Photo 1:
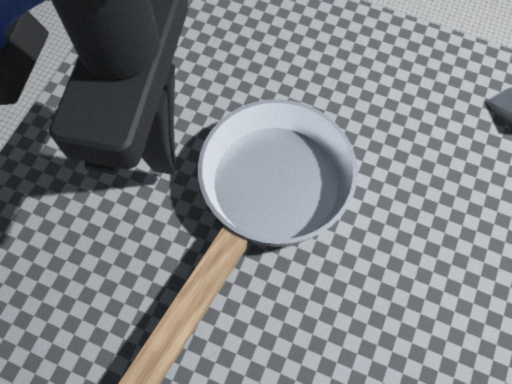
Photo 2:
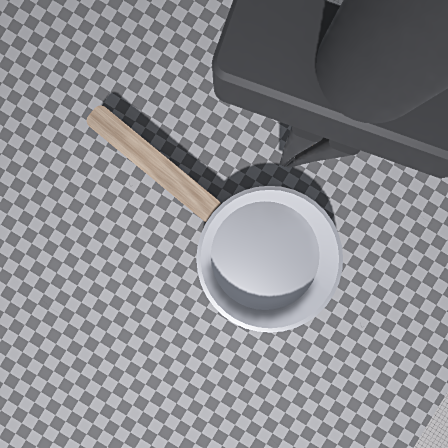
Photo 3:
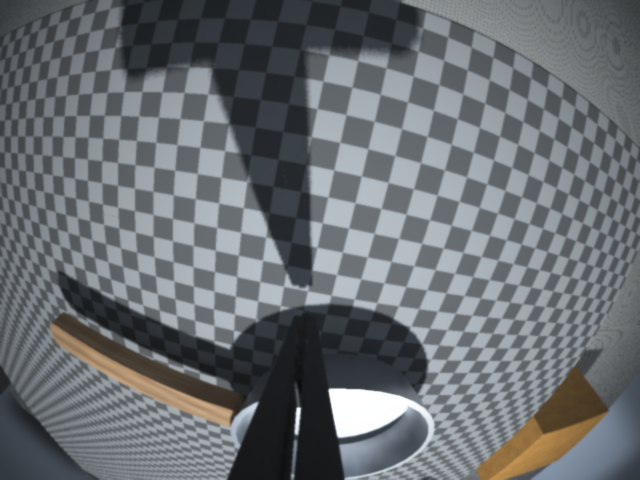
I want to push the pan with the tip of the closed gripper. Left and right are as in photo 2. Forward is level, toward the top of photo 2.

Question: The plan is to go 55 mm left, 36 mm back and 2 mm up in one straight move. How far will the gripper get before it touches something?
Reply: About 33 mm
